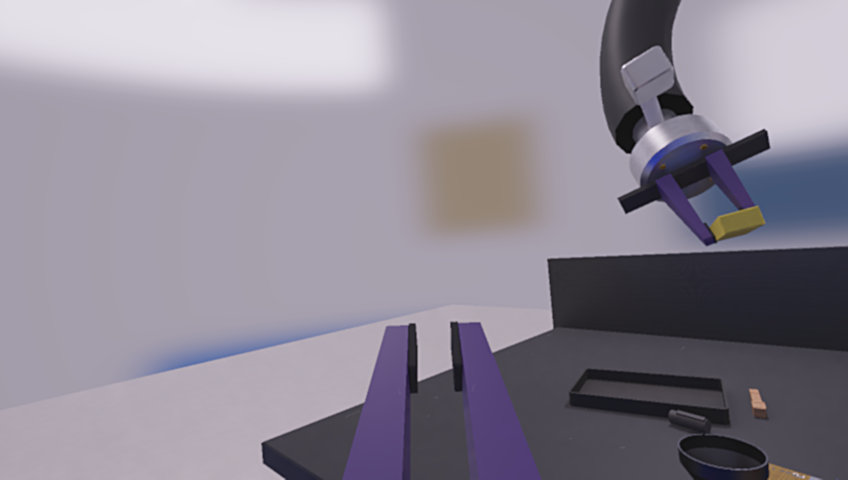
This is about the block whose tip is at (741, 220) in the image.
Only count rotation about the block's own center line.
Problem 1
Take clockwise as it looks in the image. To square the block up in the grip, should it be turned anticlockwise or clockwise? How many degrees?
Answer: 9° anticlockwise
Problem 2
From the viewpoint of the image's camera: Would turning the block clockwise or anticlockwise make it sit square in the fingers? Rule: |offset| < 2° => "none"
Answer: Anticlockwise
